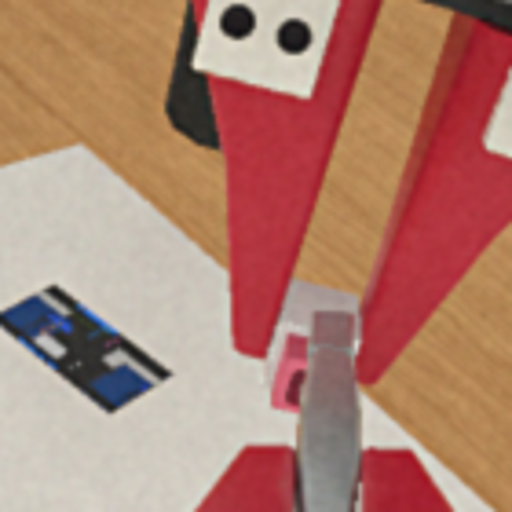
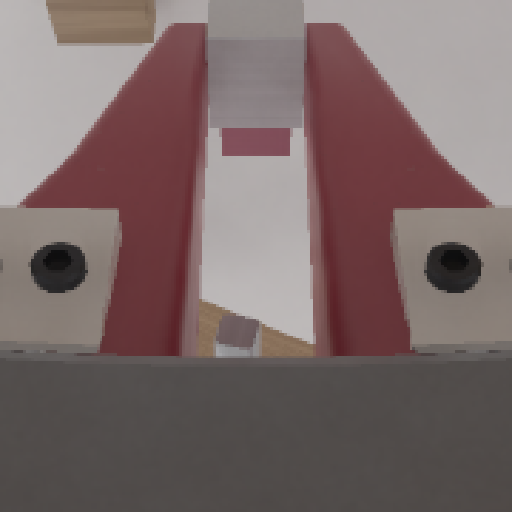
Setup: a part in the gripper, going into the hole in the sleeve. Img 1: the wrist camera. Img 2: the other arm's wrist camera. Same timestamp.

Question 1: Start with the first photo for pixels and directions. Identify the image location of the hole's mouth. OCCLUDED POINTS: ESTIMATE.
(309, 390)

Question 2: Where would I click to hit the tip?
(331, 329)

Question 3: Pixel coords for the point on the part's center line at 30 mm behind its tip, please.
(328, 459)

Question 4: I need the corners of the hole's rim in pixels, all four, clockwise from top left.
(293, 367), (335, 378), (323, 413), (282, 402)

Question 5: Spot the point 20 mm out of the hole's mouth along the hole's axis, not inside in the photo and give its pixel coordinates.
(306, 463)

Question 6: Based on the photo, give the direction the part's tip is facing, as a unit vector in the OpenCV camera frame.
[0.01, -0.59, 0.81]

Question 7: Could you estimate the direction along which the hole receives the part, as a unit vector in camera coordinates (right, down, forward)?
[0.00, -0.59, 0.81]

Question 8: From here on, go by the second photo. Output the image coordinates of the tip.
(237, 331)

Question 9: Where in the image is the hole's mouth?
(255, 135)

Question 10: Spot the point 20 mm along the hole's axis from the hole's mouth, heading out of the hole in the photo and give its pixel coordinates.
(255, 221)

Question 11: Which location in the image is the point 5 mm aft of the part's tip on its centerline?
(237, 348)

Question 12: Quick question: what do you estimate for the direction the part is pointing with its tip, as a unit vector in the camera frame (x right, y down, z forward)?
[0.01, -0.77, -0.64]

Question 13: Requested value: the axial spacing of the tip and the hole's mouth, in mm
20.0 mm

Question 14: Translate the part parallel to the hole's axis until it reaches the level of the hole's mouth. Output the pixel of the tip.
(235, 248)

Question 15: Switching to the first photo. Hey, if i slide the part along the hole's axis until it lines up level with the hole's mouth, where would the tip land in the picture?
(331, 264)

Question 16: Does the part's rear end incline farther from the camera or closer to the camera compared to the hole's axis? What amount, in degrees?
0 degrees

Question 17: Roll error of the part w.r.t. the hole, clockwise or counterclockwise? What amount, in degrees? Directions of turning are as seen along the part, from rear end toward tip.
counterclockwise, 13 degrees

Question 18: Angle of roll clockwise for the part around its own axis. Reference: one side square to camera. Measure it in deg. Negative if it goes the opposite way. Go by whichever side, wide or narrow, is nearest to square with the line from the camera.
3

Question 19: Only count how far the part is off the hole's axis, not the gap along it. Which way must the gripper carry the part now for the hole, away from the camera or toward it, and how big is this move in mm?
Away from the camera, 22.3 mm.
